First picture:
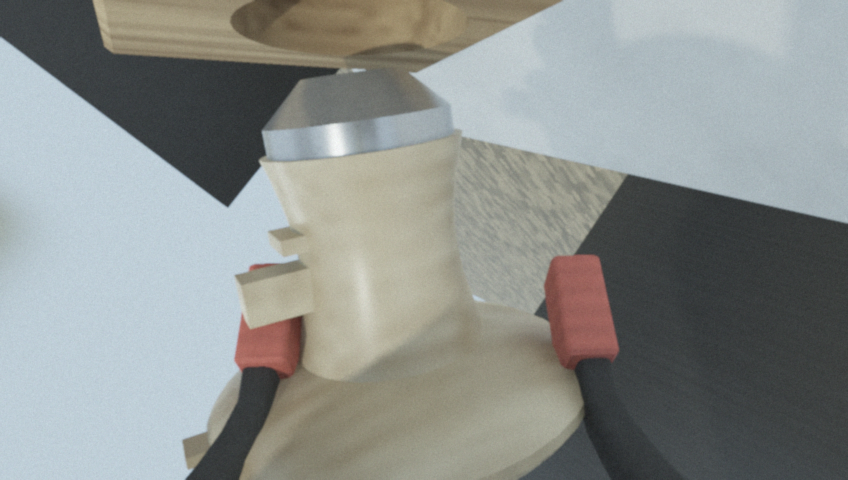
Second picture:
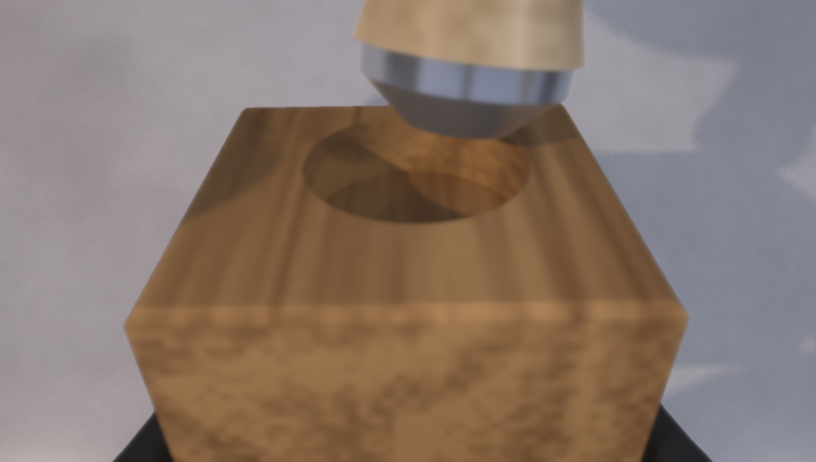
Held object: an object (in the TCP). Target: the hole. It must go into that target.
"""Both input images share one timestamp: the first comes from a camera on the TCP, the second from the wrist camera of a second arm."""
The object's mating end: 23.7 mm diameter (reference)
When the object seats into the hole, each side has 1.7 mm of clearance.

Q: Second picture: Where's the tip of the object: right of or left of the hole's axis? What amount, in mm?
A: 4.7 mm right
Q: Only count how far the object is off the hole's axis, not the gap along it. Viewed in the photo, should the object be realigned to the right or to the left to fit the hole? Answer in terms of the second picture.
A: Left
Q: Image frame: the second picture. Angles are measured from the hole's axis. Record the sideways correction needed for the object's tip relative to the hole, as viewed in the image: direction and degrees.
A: Right, 6.6°
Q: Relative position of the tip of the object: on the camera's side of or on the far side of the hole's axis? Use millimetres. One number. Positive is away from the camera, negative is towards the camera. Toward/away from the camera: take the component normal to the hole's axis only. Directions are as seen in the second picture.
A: 1.5
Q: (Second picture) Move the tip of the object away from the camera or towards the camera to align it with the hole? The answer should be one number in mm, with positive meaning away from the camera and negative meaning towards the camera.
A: -1.5
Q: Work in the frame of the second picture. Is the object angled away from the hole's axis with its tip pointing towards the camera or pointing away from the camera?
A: Towards
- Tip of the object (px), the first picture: (350, 73)
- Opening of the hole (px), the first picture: (352, 27)
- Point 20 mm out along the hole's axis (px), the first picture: (357, 201)
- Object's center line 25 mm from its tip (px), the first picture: (380, 265)
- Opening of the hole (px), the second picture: (415, 161)
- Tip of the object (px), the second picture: (456, 124)
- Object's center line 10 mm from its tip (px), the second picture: (469, 35)
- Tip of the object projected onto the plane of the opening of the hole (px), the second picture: (454, 156)
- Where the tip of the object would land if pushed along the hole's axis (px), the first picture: (349, 38)
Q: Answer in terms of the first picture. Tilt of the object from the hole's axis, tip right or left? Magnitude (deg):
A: 7.3 degrees left
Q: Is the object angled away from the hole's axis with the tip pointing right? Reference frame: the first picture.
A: No
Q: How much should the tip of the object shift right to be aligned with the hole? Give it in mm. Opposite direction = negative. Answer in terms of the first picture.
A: 0.3
